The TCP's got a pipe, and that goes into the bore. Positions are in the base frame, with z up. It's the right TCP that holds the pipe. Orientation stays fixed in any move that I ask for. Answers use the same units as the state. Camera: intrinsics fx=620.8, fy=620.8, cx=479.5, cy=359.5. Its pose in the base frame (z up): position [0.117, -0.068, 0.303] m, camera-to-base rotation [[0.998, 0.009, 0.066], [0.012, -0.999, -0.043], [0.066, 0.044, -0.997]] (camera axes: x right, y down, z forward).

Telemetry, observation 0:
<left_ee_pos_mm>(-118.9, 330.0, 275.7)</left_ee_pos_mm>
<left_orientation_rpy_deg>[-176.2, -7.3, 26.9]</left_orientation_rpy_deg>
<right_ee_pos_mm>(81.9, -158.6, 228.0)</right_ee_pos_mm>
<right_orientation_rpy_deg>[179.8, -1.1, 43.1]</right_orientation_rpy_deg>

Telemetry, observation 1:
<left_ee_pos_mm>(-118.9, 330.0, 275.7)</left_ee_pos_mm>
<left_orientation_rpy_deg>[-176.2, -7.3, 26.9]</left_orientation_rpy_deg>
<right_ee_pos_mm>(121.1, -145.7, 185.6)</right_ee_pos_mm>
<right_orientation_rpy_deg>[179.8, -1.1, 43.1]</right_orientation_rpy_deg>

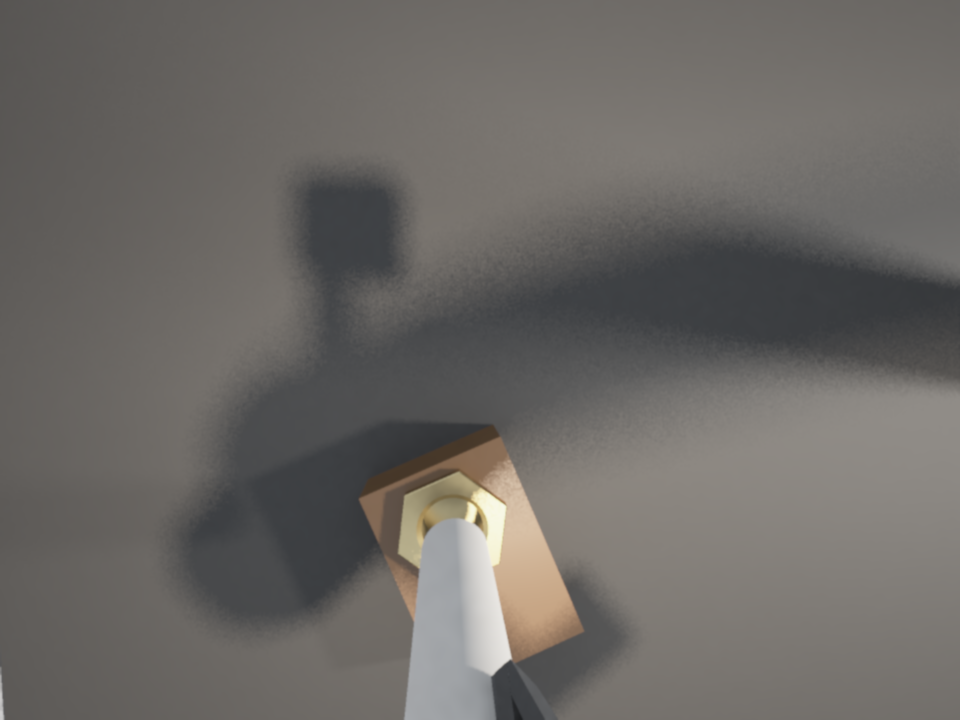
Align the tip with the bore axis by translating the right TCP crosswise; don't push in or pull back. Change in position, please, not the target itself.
(-0.3, -0.2, 0.0)
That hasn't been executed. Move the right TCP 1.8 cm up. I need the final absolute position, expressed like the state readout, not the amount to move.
(121.1, -145.7, 203.6)
